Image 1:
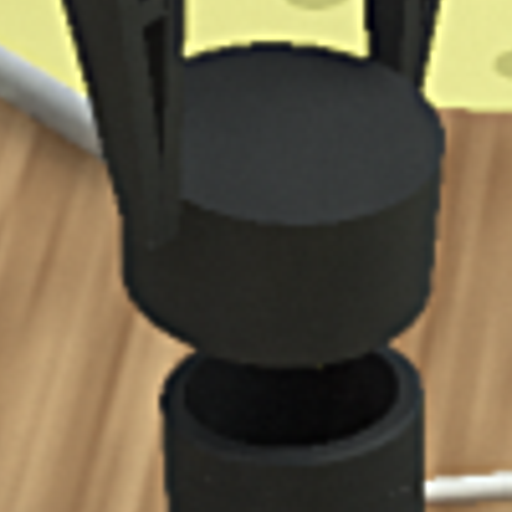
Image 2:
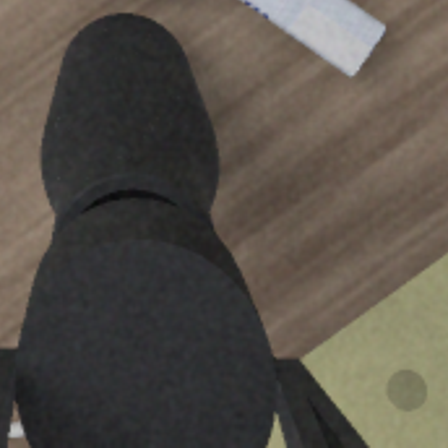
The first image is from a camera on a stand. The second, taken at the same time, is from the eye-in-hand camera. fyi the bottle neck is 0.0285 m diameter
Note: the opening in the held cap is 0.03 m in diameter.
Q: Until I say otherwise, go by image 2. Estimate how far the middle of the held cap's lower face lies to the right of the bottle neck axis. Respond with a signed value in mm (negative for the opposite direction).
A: 0.3
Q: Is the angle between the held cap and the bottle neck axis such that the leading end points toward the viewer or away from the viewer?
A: Away
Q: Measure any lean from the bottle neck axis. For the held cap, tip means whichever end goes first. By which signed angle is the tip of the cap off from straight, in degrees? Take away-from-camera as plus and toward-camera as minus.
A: +7°
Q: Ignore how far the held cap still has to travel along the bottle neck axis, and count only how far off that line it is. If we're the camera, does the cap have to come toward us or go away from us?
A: toward us
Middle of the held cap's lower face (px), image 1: (276, 274)
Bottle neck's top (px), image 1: (291, 389)
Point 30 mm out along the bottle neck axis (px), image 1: (281, 139)
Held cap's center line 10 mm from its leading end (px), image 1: (281, 194)
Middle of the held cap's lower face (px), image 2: (139, 316)
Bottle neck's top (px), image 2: (134, 260)
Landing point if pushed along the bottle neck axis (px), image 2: (136, 268)
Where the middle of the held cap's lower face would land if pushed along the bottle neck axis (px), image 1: (281, 386)
